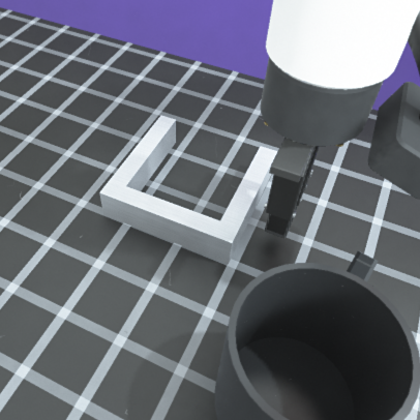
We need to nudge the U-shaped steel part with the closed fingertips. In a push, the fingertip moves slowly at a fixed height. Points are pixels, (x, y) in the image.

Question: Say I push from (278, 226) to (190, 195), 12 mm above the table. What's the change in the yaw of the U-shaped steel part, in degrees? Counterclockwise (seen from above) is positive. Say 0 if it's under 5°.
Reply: 0

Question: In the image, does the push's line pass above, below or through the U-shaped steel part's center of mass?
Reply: Through it

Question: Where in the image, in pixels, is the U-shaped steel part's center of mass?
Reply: (185, 192)

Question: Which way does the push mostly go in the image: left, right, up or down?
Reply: left
